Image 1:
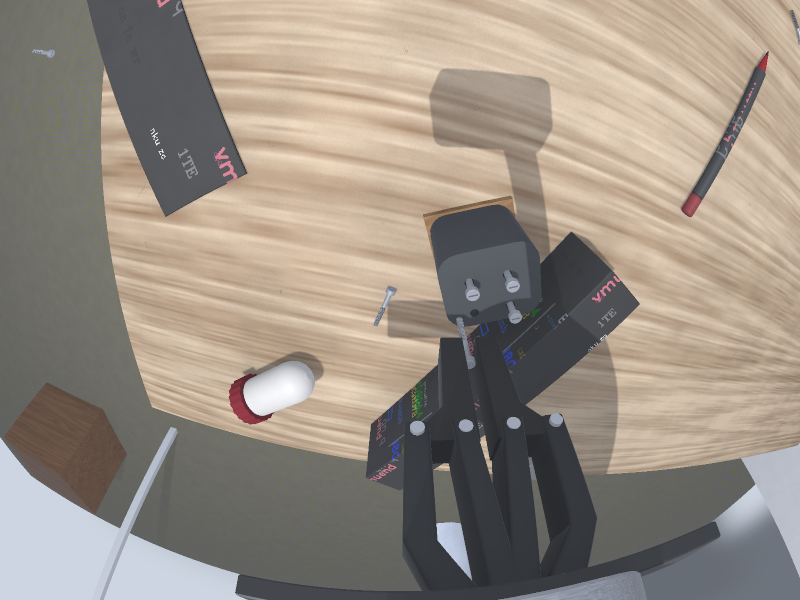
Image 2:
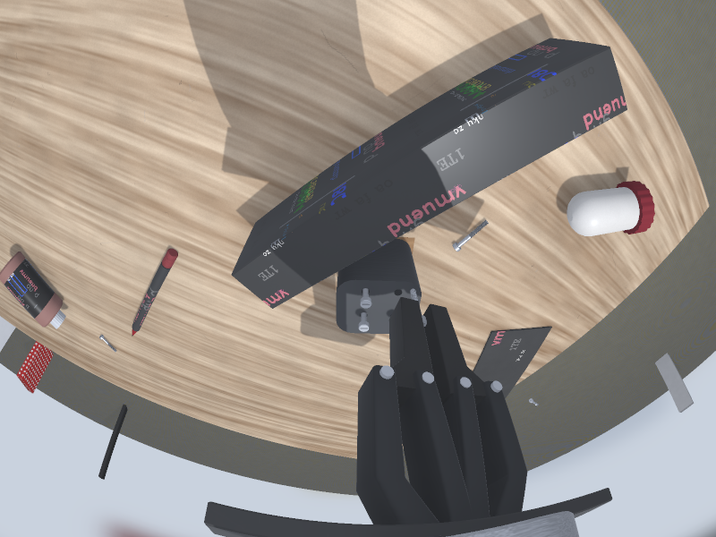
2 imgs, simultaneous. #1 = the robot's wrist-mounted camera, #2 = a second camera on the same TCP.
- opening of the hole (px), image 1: (474, 312)
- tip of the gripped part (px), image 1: (459, 319)
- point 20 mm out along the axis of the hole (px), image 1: (482, 342)
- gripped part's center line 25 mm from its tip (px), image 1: (468, 361)
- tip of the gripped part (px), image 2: (412, 290)
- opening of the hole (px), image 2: (398, 292)
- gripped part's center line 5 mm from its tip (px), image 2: (414, 296)
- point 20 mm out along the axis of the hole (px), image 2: (402, 319)
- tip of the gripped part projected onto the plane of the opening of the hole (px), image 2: (412, 290)
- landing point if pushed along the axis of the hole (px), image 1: (459, 318)
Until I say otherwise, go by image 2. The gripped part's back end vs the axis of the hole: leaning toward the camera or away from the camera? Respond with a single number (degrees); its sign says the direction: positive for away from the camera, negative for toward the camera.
-6
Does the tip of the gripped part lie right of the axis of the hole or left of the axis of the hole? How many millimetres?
right, 7.6 mm
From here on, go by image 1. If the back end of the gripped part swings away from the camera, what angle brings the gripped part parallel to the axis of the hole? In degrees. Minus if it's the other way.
-6
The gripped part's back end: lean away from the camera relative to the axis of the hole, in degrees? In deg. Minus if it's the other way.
6
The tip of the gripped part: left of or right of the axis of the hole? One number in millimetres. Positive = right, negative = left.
-7.5
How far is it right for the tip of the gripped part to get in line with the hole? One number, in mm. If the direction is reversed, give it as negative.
7.5
